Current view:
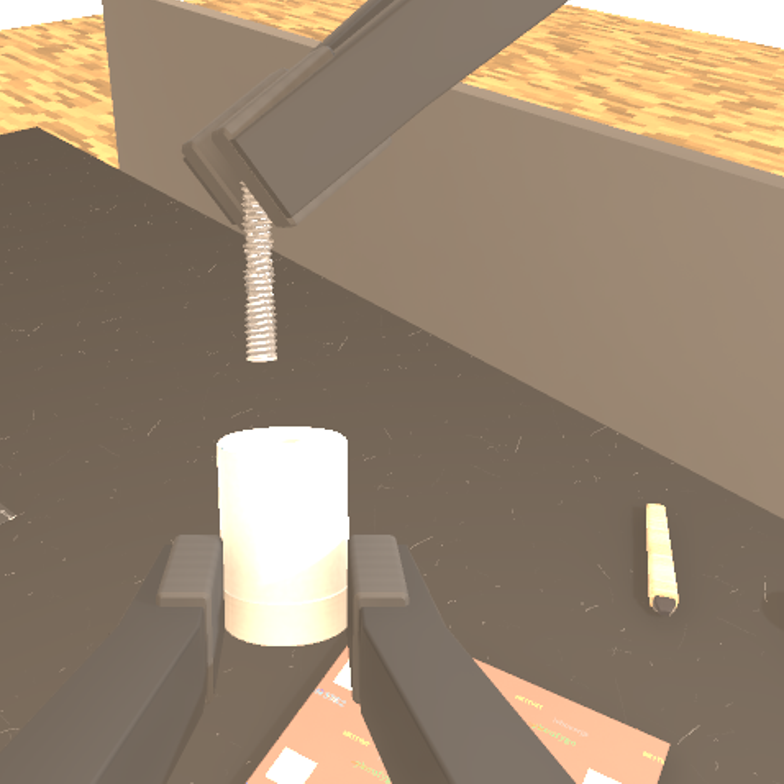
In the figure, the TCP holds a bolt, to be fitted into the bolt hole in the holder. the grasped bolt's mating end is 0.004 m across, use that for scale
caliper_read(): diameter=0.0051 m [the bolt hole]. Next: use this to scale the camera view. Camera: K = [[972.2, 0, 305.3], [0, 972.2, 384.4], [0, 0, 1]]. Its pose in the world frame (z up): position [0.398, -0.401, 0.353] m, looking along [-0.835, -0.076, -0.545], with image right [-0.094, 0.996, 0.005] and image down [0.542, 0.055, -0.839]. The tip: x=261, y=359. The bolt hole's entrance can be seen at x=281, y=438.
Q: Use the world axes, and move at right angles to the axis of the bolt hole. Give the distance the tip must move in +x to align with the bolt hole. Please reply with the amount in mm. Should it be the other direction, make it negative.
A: 0.9
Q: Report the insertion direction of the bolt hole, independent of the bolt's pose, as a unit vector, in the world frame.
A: [0.41, 0.07, -0.91]
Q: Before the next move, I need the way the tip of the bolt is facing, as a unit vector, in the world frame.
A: [0.42, 0.07, -0.91]
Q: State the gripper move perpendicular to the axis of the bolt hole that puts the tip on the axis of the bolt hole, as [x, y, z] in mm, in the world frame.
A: [0.9, 2.3, 0.6]
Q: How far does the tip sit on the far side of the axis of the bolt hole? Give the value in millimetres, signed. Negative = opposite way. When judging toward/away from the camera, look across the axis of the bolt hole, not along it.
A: 1.3
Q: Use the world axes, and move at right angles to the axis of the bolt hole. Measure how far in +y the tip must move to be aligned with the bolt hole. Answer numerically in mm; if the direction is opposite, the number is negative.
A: 2.3
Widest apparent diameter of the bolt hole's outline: 41 px
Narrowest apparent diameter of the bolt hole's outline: 8 px
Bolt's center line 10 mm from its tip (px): x=259, y=279
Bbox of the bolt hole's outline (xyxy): [261, 434, 302, 442]
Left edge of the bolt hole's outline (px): x=261, y=439
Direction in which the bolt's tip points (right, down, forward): [0.02, 0.99, 0.14]
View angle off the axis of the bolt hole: 79°
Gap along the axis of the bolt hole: 9.8 mm
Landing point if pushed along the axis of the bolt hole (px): x=264, y=437
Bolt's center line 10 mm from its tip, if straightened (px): x=259, y=279
